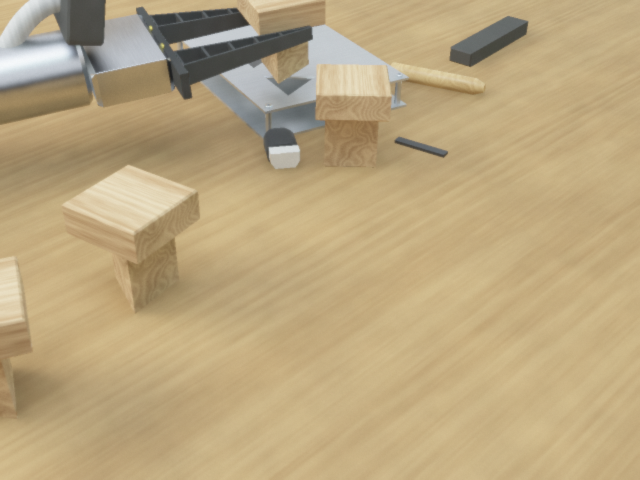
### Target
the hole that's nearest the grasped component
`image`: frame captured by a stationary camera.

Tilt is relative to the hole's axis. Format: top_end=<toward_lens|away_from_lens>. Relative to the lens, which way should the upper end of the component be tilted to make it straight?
top_end=away_from_lens
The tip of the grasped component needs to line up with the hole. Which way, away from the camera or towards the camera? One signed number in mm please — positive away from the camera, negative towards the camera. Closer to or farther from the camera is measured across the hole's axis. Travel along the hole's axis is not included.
6.8
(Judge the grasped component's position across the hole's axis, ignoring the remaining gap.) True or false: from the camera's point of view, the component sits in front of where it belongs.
True
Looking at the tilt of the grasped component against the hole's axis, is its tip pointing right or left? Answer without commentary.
right
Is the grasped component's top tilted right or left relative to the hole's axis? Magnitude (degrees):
left, 2°
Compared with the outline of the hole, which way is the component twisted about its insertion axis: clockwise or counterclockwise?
It's twisted clockwise.
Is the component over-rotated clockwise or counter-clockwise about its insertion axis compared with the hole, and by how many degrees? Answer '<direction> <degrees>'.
clockwise 8
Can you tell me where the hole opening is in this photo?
x=289, y=82
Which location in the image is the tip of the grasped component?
x=283, y=70
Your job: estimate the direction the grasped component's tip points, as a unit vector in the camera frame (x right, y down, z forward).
[0.01, 0.76, 0.65]
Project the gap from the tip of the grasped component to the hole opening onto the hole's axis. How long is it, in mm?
12.9 mm
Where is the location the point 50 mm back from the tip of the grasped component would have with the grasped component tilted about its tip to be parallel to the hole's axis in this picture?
x=282, y=6
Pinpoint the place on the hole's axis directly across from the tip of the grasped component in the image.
x=289, y=67
